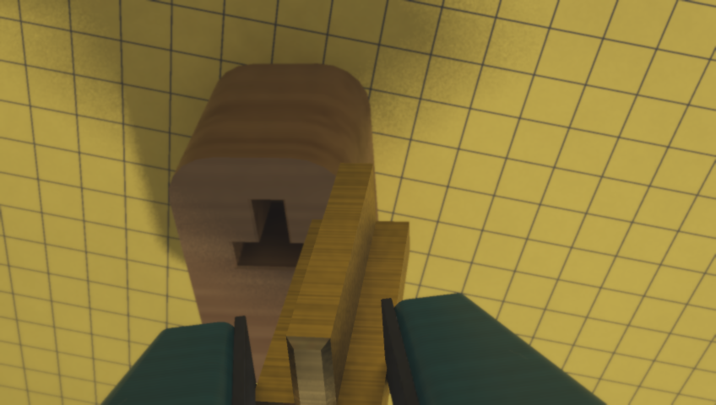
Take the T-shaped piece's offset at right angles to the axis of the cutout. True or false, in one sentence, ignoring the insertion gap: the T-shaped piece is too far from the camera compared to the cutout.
False, it is not too far from the camera.
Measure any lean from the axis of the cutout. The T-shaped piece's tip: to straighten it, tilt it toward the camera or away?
Toward, by 7°.
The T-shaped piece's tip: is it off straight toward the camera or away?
Away, by 7°.
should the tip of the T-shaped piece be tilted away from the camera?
no
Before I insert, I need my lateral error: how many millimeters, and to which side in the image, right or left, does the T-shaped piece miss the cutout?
11.3 mm, right
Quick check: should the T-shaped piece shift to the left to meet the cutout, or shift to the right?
It should shift to the left.
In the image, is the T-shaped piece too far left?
No
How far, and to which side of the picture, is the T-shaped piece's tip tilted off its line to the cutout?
3° to the right
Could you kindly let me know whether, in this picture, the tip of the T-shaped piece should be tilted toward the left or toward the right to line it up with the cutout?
The tip should be tilted toward the left.
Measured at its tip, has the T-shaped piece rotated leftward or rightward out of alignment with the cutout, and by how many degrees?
Rightward, 3°
